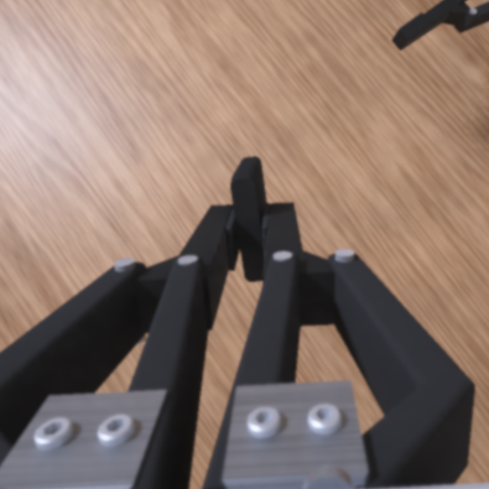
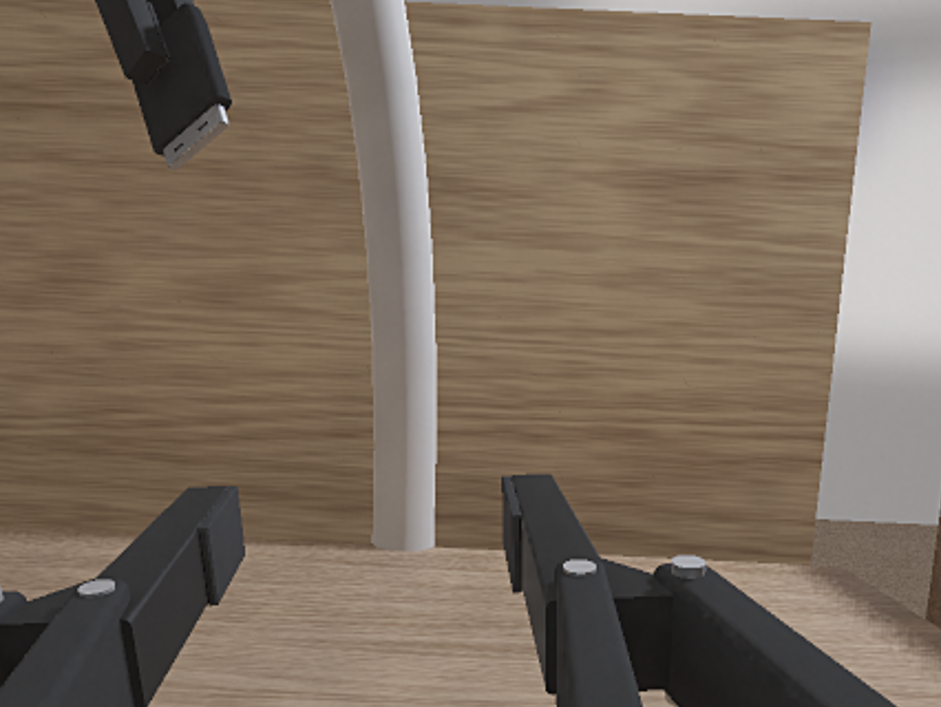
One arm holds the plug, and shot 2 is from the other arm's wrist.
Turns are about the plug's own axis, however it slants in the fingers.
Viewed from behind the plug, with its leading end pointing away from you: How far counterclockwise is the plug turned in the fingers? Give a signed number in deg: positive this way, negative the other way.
5

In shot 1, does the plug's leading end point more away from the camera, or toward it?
Away
